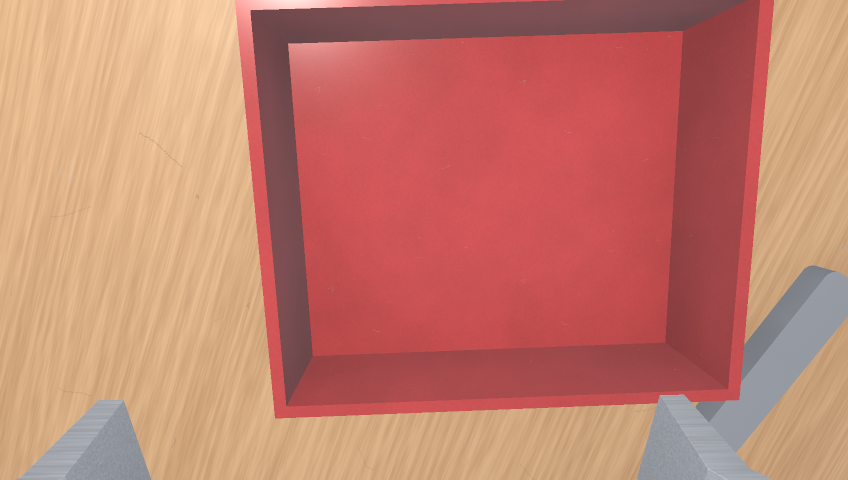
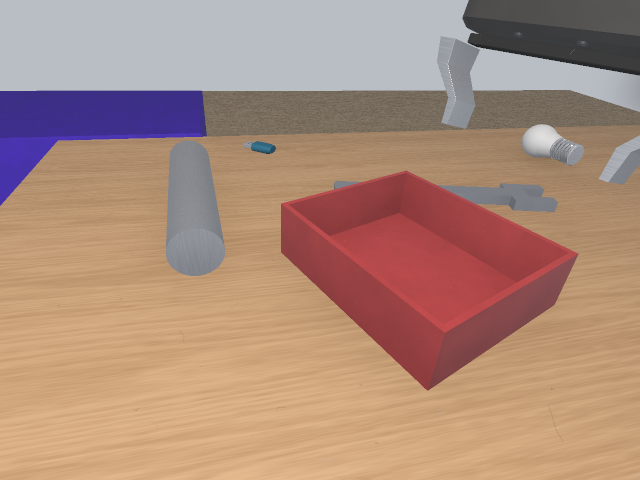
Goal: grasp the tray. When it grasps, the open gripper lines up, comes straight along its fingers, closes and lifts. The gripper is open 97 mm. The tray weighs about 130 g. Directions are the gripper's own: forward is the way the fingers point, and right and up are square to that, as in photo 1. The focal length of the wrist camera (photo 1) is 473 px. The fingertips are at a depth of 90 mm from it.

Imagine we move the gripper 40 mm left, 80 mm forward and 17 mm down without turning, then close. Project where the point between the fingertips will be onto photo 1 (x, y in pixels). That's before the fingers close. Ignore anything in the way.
(294, 295)

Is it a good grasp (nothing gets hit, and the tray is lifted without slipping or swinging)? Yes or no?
Yes

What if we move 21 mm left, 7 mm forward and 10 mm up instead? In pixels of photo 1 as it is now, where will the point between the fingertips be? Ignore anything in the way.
(287, 376)

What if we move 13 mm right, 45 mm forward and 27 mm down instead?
(445, 386)

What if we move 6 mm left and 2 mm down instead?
(362, 448)

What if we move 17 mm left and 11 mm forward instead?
(317, 399)

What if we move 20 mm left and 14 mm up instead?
(280, 385)
